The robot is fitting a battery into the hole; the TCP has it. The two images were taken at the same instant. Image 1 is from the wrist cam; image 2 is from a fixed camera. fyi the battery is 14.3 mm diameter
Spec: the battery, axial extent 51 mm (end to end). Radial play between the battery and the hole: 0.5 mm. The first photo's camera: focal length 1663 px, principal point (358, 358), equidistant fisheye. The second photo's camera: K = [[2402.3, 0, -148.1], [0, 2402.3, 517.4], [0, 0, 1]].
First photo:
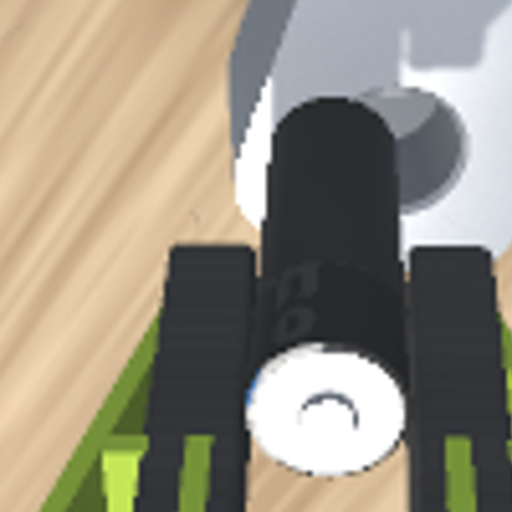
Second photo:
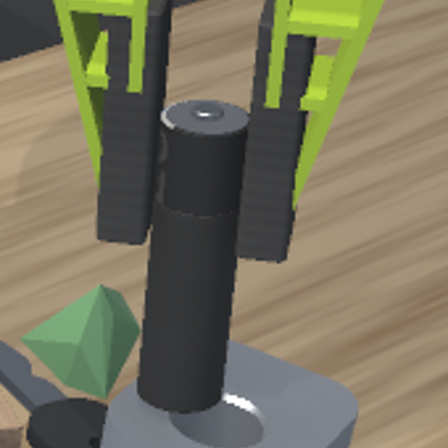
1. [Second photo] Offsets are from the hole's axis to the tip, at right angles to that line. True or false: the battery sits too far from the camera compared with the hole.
True

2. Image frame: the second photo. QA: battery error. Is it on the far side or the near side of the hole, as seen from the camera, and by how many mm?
Far side, 2 mm

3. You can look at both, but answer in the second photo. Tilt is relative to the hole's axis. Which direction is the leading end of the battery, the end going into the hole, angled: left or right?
right

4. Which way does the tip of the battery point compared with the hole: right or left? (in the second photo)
Right

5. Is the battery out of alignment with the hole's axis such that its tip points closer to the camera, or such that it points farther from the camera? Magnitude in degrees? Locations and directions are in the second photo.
closer, 2°

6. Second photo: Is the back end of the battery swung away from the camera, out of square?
Yes
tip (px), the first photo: (332, 153)
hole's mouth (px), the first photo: (395, 152)
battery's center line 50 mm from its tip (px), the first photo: (328, 414)
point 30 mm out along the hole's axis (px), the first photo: (430, 297)
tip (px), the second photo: (179, 393)
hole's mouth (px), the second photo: (218, 420)
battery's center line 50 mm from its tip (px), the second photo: (207, 116)
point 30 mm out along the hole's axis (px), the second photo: (253, 264)
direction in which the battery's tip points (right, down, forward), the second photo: [-0.01, 0.84, 0.55]
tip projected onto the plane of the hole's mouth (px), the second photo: (176, 405)
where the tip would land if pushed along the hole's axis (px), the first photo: (330, 142)
